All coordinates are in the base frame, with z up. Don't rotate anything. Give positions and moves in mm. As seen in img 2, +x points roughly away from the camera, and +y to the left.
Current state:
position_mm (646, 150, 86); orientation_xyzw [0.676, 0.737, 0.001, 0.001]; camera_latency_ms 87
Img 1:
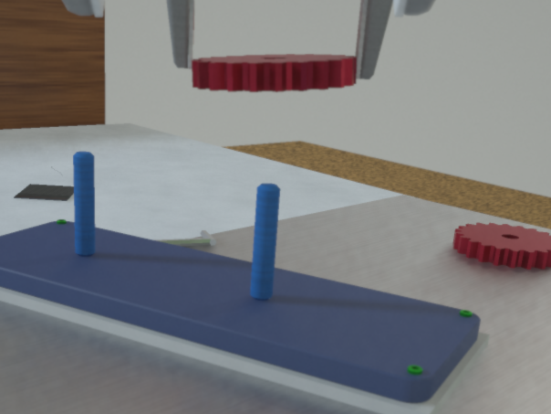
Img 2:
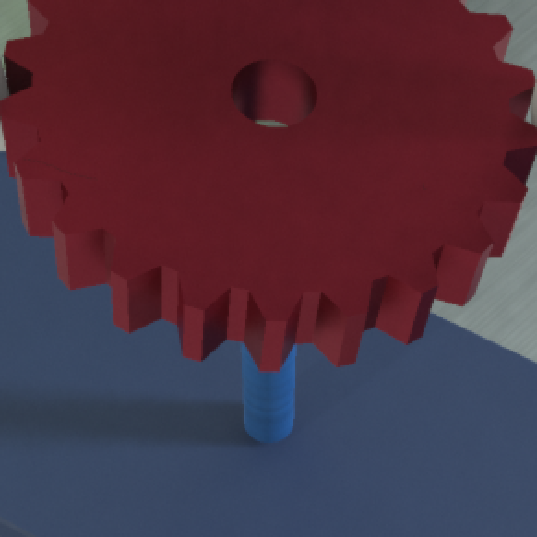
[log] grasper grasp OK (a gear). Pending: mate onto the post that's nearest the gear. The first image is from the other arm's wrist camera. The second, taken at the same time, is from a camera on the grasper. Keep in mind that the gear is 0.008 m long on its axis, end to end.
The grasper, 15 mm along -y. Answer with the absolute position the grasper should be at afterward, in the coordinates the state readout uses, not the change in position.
(646, 135, 86)

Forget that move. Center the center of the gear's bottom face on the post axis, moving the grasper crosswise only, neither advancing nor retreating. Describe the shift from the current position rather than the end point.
(11, 1, 0)

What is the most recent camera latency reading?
87 ms
